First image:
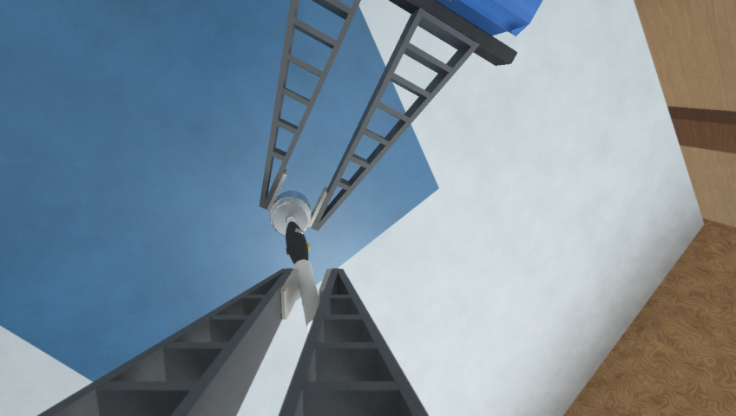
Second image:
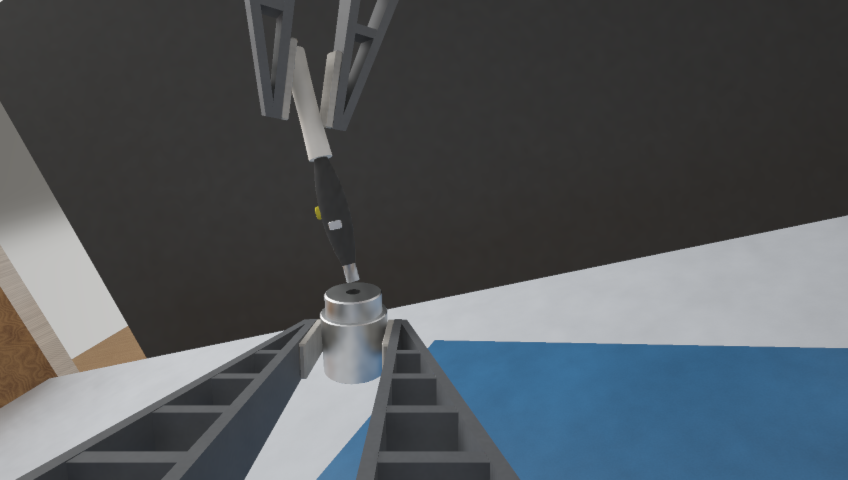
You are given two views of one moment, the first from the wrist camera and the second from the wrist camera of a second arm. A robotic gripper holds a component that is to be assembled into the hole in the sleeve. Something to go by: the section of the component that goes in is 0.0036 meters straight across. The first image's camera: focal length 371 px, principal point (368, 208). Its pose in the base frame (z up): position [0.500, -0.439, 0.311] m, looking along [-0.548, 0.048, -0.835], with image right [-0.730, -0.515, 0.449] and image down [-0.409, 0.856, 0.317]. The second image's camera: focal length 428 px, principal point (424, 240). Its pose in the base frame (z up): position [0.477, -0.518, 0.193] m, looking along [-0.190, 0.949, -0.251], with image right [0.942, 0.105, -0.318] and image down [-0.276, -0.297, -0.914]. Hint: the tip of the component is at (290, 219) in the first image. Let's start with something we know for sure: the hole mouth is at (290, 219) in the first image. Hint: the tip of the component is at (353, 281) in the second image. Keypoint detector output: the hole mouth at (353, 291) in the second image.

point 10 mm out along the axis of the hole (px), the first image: (289, 225)
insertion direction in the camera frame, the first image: [-0.17, -0.21, 0.96]
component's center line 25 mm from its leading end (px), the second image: (330, 195)
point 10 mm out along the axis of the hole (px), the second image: (351, 258)
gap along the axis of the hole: 3.7 mm
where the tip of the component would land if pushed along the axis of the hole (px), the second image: (353, 293)
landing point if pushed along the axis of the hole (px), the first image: (290, 217)
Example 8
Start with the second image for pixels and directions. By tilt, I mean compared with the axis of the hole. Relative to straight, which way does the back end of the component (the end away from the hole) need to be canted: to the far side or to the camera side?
Camera side
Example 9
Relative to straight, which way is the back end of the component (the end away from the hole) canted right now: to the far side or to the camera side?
Far side
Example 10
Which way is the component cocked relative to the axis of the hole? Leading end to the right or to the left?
right
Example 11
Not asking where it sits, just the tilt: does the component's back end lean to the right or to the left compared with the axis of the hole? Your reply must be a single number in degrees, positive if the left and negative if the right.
12
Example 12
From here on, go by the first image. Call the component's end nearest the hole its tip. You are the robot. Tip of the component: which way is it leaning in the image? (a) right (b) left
b
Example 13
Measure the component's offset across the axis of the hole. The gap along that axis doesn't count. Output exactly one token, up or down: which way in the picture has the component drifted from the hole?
up
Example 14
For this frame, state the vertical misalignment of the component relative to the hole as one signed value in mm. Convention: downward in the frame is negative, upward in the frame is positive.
+1.1 mm
